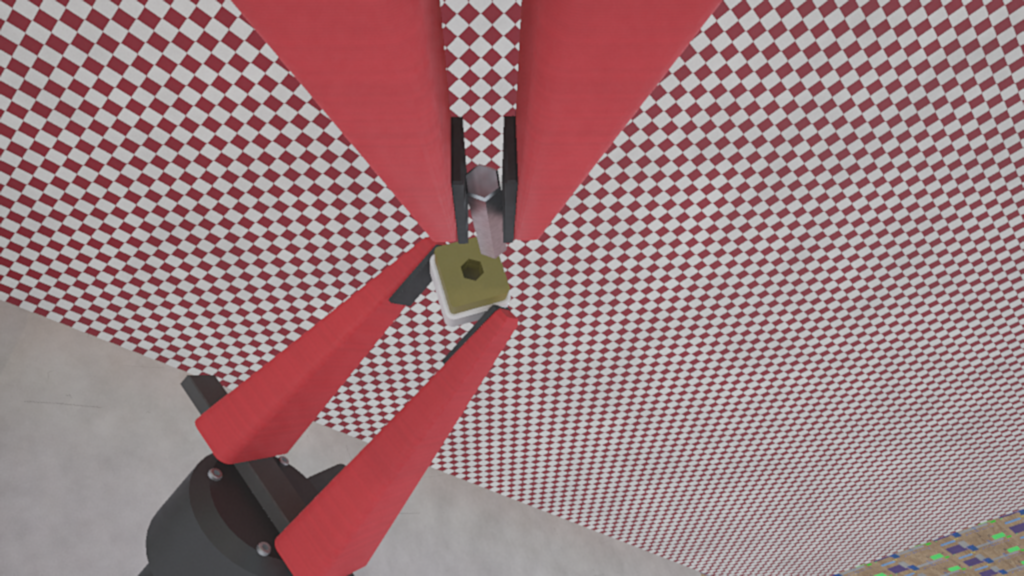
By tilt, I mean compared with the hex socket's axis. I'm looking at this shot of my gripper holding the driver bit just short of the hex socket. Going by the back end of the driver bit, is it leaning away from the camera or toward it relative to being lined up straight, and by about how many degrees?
Toward the camera, 6°

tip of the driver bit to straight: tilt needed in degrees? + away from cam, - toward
-6°

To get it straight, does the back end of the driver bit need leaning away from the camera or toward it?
Away from the camera

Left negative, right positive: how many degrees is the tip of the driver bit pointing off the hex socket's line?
6°

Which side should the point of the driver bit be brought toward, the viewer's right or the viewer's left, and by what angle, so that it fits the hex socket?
The viewer's left, 6°

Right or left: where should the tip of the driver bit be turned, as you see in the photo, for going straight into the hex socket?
left

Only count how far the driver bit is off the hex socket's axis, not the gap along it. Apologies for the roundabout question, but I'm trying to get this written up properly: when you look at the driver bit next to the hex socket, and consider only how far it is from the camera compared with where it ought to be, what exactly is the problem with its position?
It's too close to the camera

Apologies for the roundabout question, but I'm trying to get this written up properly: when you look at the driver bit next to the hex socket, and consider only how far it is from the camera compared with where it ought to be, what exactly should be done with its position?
Move it farther from the camera

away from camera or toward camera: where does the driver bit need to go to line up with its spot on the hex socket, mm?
away from camera, 8 mm

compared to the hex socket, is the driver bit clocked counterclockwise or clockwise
clockwise

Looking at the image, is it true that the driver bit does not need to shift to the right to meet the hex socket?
Yes

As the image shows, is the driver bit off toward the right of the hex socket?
Yes

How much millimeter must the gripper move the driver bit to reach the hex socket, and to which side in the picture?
4 mm to the left
